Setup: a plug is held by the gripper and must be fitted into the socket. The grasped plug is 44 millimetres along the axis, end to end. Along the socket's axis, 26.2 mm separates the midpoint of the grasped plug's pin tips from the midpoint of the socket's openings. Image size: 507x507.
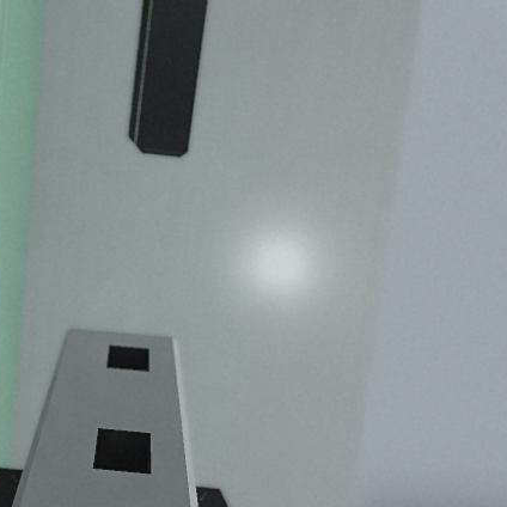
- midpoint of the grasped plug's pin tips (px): (150, 147)
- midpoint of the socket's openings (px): (126, 397)
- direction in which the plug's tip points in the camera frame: [-0.11, 0.97, 0.24]
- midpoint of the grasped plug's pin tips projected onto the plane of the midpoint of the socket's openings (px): (127, 395)
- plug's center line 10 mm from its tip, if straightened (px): (161, 37)
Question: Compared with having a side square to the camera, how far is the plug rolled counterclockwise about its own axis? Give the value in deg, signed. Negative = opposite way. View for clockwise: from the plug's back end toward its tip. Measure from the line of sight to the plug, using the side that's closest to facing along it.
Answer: 4
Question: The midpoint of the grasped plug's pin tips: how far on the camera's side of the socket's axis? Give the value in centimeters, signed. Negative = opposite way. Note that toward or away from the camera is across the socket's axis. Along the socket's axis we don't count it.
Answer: -0.04
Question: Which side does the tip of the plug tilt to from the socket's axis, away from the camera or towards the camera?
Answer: towards
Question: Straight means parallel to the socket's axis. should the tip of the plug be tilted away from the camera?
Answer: yes
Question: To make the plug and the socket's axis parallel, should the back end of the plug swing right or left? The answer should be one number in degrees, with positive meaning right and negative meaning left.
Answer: -1
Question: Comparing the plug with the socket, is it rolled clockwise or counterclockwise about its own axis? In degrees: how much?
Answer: counterclockwise, 3 degrees
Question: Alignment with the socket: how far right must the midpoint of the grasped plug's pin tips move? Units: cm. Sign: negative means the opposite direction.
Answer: -0.01
